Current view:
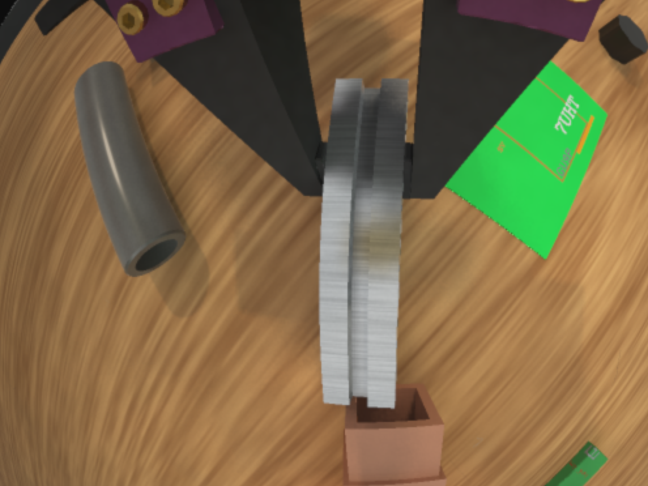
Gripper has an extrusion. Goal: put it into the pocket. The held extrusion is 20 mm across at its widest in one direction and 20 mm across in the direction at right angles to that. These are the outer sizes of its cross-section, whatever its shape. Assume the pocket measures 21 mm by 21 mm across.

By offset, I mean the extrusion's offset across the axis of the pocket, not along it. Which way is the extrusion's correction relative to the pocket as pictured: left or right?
Right
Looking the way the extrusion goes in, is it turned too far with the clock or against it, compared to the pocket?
With it
